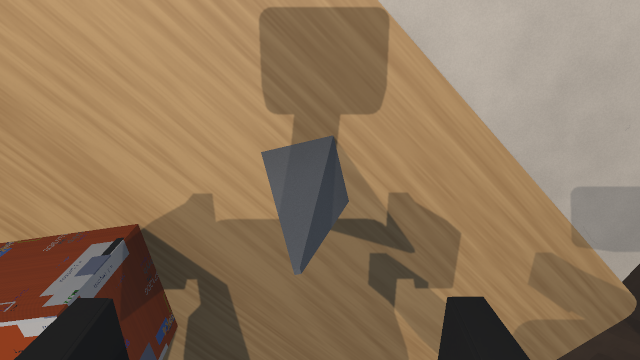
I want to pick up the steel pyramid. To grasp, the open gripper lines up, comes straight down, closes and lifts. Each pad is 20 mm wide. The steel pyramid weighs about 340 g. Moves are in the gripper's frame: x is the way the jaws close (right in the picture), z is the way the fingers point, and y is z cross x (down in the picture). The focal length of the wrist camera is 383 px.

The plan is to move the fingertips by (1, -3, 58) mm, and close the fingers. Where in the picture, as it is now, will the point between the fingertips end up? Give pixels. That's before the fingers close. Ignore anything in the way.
(298, 209)

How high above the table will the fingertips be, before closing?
60 mm

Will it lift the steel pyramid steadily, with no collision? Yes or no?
Yes
